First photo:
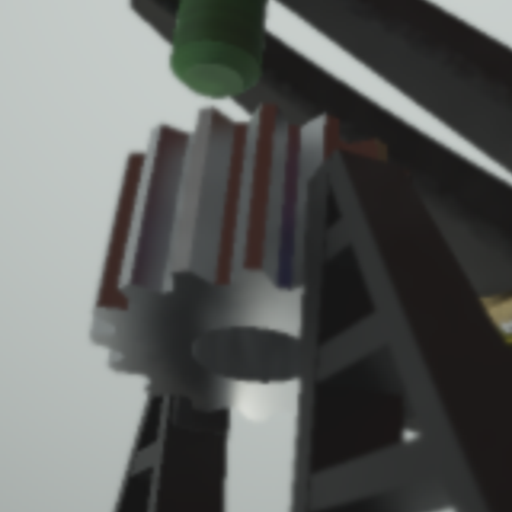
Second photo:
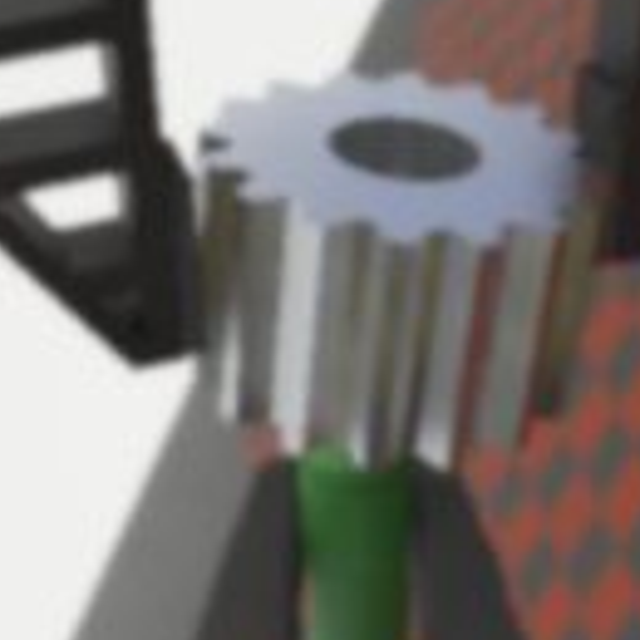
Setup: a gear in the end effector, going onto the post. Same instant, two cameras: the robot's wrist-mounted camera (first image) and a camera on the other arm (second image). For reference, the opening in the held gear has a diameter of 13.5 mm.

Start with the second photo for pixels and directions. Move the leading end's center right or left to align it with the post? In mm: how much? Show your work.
Leading end at (379, 357), post at (354, 419)
Gap along the axis ≈ 14.6 mm
Pushed straight on, it lands at (380, 475)
Its miss has a component of 24.8 px right
Scale that way ≈ 9.96 px/mm
Offset = 24.8 / 9.96 = 2.5 mm
So: left, 2.5 mm

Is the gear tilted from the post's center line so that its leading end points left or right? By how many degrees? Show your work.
Leading end at (379, 357)
20 mm back along its center line: (403, 160)
If it were straight, that would be at (376, 170)
The difference has a component of 27.5 px right
At about 11.76 px/mm, that's 27.5 / 11.76 = 2.3 mm
Its rear end leans asin(2.3 / 20) = 7° that way, so its leading end points left
So: left, 7 degrees

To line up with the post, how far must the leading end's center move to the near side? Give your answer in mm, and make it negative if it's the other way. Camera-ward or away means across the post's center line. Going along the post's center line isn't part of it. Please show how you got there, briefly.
The second photo: leading end at (379, 357), post at (354, 419)
The first photo: leading end at (267, 202), post at (212, 81)
Let g be the gap along the axis, d the offset away from the second photo's camera, and s the offset to the right in the second photo
s ≈ 2.5 mm
In the second photo it looks 5.6 mm out along the axis: 0.76 g + 0.65 d - 0.01 s = 5.6
In the first photo it looks 13.7 mm out along the axis: 0.82 g - 0.32 d - 0.47 s = 13.7
Solving: g = 14.8 mm, d = -8.6 mm
So: -8.6

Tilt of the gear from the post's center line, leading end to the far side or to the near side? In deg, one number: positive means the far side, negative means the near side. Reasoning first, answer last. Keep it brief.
If it were straight, the gear would be seen about 52° from end-on
It's seen about 58° from end-on
Its rear end leans 58 - 52 = 6° to the far side, so its leading end points to the near side
So: -6

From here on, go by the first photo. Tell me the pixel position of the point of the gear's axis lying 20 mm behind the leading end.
(255, 347)

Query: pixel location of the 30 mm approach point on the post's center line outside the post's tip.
(184, 301)

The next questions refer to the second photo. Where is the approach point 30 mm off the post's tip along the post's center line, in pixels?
(348, 166)

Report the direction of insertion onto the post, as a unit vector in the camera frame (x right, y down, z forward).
[0.00, 0.77, 0.63]

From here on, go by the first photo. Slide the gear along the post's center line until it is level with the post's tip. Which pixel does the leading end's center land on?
(276, 103)

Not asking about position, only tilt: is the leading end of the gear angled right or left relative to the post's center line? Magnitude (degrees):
right, 1 degree

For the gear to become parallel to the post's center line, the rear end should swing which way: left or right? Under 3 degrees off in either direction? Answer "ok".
ok

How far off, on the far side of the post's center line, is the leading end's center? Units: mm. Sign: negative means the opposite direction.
+3.2

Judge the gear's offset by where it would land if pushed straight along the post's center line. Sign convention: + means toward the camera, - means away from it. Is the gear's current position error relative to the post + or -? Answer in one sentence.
The error is -.
